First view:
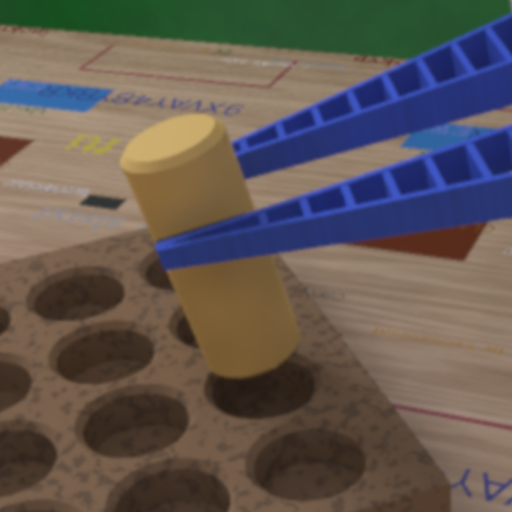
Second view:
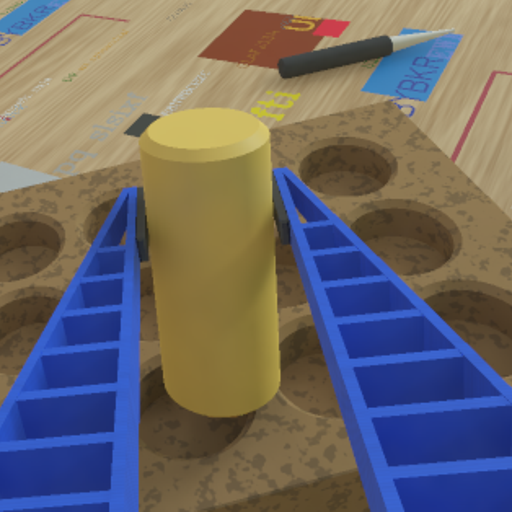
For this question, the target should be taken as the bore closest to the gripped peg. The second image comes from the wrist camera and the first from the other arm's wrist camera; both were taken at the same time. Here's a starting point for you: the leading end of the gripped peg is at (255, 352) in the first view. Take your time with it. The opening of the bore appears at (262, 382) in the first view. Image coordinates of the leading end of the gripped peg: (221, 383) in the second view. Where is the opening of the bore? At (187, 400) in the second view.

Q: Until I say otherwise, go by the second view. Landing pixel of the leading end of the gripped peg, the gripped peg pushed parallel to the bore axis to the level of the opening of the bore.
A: (223, 395)
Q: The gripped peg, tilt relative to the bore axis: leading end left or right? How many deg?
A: left, 3°
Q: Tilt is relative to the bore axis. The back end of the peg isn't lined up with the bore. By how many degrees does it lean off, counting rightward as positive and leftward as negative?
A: +3°
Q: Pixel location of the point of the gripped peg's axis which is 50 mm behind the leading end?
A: (207, 194)
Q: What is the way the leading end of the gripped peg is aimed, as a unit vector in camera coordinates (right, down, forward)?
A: [0.11, 0.93, 0.35]
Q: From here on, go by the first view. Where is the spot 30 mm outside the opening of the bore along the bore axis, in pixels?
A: (250, 289)
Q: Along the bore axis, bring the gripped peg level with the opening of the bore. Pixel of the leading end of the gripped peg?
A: (257, 365)
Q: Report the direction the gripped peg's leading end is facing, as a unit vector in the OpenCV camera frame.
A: [0.28, 0.73, 0.63]
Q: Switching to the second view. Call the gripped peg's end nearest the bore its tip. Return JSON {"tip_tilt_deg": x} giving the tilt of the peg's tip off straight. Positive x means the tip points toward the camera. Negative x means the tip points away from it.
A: {"tip_tilt_deg": 12}
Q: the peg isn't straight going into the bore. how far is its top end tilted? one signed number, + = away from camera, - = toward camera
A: +12°
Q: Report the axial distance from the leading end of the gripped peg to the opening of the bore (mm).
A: 5 mm
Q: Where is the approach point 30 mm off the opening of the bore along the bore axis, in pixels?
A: (173, 312)
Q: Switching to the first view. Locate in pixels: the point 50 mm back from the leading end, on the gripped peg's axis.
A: (192, 194)
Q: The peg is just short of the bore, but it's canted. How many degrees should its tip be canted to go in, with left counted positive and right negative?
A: +12°
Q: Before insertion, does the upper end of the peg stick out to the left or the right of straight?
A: left
